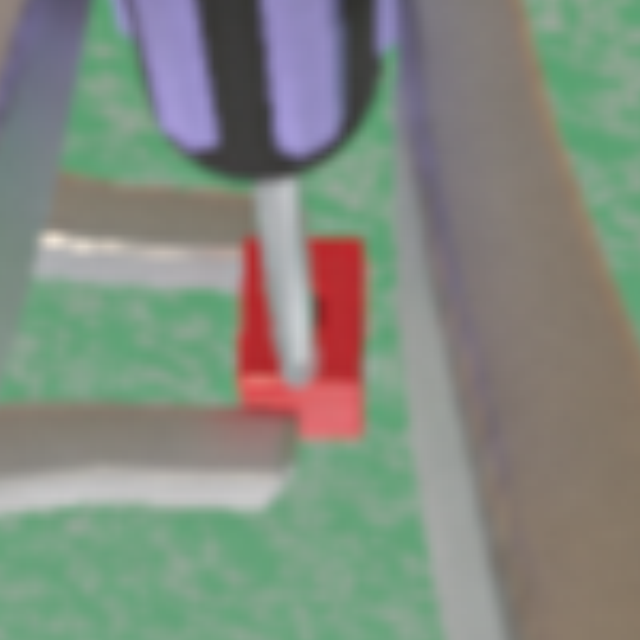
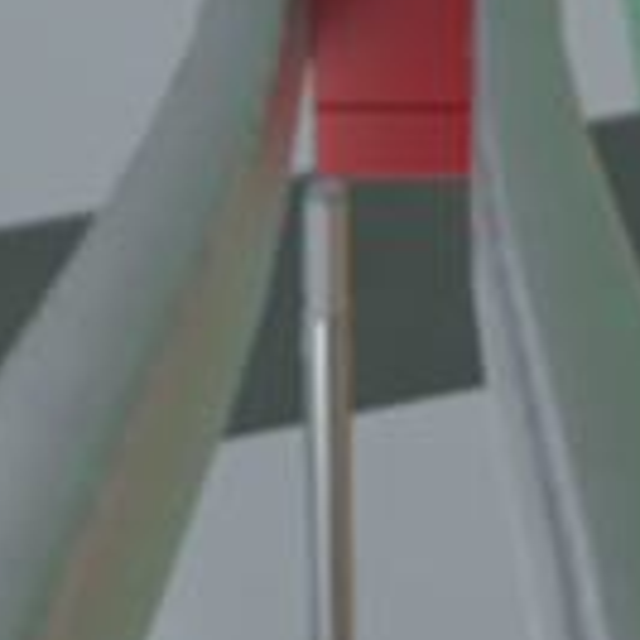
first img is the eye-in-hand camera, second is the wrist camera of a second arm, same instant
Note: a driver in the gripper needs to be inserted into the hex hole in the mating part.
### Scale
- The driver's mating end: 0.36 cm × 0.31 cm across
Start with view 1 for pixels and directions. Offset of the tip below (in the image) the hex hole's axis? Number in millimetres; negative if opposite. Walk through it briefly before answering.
Tip at [298, 367], hex hole at [302, 308]
Gap along the axis ≈ 4.8 mm
Pushed straight in, it lands at [299, 380]
Its miss has a component of 71.4 px down in the image
Scale that way ≈ 12.51 px/mm
Offset = 71.4 / 12.51 = 5.7 mm
So: +5.7
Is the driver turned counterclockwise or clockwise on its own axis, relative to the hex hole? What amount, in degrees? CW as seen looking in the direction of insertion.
Hard to tell from this view: somewhere between 7° counterclockwise and 46° counterclockwise. I'd look again from closer, or from another side.
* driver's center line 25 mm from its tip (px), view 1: [290, 296]
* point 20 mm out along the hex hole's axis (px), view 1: [296, 250]
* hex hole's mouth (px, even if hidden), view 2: [397, 132]
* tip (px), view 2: [324, 189]
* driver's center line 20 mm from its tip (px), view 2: [328, 422]
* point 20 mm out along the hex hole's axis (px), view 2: [399, 368]
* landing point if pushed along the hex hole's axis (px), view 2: [323, 132]
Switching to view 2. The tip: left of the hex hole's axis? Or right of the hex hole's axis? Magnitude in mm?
left, 5.7 mm
